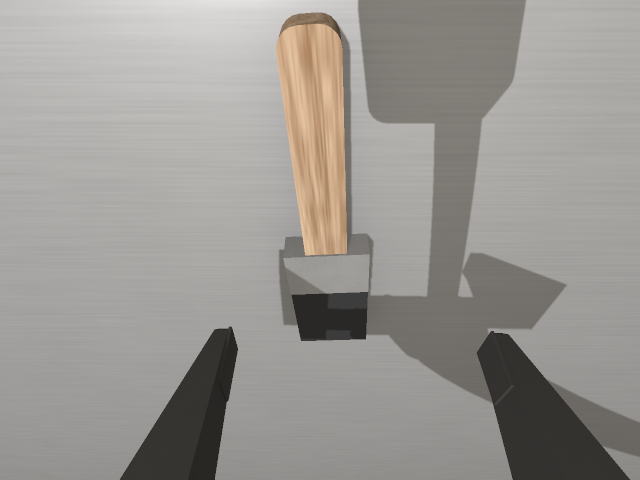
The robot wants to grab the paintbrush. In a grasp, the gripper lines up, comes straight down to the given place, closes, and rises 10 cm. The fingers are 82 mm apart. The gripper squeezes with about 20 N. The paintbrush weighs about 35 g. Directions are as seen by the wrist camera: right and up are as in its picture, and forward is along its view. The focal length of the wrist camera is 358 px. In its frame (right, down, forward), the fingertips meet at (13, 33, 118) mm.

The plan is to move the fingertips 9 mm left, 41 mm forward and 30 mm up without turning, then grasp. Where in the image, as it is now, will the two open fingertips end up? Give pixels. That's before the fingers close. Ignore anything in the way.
(237, 244) and (422, 248)

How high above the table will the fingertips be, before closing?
6 mm

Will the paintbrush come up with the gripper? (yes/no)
yes

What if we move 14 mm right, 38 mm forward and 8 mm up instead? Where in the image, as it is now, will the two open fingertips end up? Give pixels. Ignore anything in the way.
(287, 294) and (475, 298)

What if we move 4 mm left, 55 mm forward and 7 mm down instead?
(254, 321) and (423, 324)

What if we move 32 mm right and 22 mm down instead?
(332, 404) and (579, 408)
